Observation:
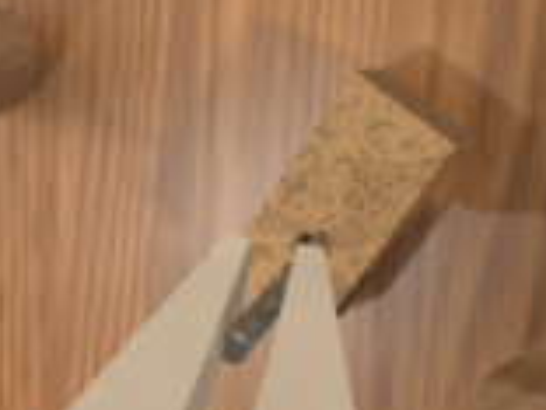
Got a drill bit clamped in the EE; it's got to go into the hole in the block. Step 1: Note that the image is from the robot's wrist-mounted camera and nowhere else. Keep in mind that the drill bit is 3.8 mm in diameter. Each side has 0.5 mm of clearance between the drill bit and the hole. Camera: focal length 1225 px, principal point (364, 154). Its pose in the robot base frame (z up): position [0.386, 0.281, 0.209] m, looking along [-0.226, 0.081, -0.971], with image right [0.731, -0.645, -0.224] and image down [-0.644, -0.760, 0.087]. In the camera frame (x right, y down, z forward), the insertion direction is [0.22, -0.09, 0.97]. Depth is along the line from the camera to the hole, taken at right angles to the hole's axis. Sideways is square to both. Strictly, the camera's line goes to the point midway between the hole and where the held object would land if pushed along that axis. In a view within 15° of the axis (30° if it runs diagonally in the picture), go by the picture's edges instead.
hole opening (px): (306, 249)
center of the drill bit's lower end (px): (323, 241)
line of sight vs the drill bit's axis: 17.3 degrees
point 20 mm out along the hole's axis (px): (269, 271)
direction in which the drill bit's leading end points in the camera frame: [0.16, -0.16, 0.97]
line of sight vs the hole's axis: 18.3 degrees
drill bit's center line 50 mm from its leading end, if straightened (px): (215, 306)
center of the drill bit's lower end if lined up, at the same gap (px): (306, 249)
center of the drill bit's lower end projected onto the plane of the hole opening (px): (323, 240)
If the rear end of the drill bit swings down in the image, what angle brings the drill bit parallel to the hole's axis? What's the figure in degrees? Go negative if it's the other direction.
-5.4
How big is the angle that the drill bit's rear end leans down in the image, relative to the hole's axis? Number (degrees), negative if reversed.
5.4
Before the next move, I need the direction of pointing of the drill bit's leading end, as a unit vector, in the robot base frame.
[0.00, 0.10, -1.00]
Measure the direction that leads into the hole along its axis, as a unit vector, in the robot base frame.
[0.00, 0.00, -1.00]
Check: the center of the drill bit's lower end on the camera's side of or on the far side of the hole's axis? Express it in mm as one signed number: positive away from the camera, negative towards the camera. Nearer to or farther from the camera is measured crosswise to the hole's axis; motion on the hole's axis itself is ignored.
-3
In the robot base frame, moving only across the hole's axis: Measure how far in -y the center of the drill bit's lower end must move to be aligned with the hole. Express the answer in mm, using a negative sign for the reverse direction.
-1
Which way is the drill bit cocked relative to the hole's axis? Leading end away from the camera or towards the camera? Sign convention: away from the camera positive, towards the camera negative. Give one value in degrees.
1.0
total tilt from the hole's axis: 5.5 degrees
